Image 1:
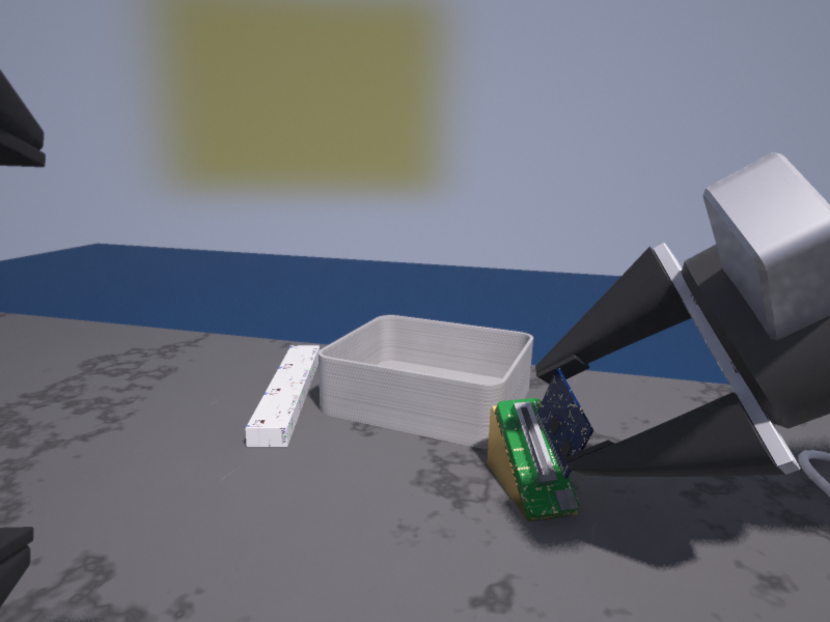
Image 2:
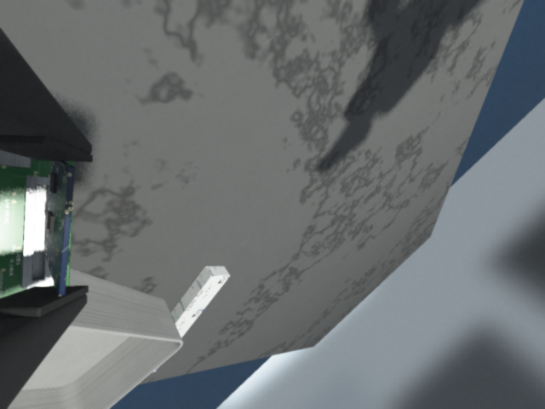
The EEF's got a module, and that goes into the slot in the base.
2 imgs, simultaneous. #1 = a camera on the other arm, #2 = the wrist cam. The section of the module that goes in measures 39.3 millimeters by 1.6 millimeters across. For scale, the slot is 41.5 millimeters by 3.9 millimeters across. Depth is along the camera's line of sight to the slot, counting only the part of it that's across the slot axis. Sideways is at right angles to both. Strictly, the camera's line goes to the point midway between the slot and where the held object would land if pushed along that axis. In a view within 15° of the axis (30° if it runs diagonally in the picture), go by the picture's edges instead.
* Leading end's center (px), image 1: [550, 445]
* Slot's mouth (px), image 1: [535, 439]
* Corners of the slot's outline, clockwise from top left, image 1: [520, 407], [526, 406], [550, 474], [543, 475]
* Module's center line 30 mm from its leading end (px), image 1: [568, 408]
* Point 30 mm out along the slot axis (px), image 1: [553, 413]
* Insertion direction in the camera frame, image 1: [-0.16, 0.63, 0.76]
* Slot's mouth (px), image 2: [40, 232]
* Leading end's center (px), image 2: [50, 206]
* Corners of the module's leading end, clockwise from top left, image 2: [51, 156], [57, 157], [50, 254], [44, 254]
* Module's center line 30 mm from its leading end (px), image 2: [62, 226]
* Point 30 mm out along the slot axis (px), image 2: [51, 240]
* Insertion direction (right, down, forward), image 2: [-0.73, -0.03, 0.68]
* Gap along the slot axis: 16.7 mm
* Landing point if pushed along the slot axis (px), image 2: [44, 205]
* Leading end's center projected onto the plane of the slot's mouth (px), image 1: [540, 459]

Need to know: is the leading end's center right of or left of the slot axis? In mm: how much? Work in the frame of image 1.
Right, 8.3 mm

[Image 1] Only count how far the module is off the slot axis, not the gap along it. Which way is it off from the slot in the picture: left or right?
Right

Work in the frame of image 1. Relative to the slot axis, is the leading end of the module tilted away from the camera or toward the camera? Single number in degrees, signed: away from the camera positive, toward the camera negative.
-8

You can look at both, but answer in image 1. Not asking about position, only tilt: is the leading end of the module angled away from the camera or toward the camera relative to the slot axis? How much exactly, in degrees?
Toward, 8°

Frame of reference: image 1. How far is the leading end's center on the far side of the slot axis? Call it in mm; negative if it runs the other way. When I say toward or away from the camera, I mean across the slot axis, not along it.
-8.2

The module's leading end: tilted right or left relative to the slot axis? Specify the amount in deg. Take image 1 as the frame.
Right, 7°

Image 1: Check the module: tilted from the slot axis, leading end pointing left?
No
